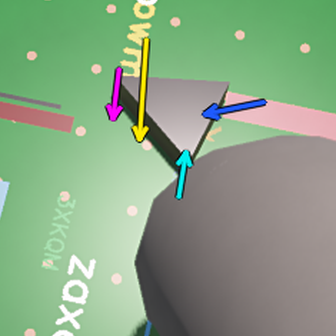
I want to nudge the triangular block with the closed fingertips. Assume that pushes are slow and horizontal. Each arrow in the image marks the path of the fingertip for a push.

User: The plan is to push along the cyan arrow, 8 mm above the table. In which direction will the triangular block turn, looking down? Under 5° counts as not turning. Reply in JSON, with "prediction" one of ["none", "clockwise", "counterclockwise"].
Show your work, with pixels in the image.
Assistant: The push goes from (178, 196) to (186, 152).
In the image, it goes mostly up.
The center of mass is at (176, 115). Projected to the push's height, it's at (175, 121).
The push's line passes right of the center of mass.
Pushing up, right of the center of mass, turns it counterclockwise.
Answer: {"prediction": "counterclockwise"}
